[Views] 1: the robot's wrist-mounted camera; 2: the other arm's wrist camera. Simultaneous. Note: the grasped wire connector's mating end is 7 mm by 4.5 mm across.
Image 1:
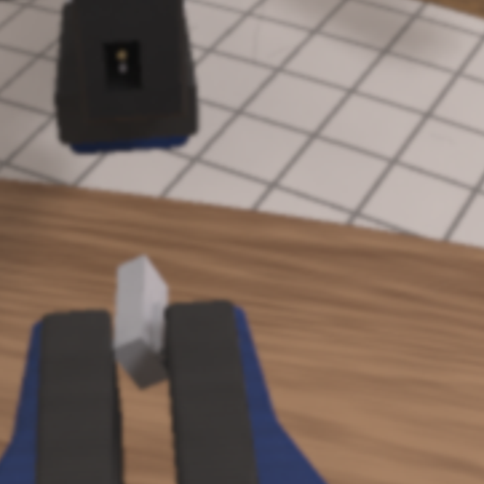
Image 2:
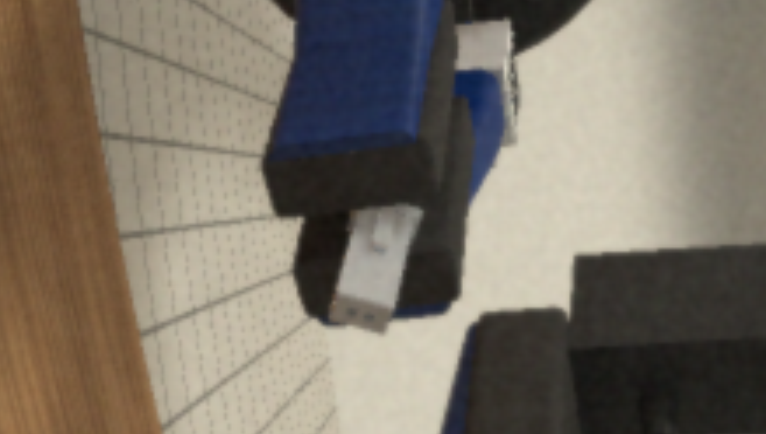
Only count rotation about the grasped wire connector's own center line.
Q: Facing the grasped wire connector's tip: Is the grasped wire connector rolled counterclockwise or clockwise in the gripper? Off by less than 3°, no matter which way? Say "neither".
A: Clockwise
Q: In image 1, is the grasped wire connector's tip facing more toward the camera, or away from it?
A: Away
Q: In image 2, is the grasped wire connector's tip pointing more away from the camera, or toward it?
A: Toward
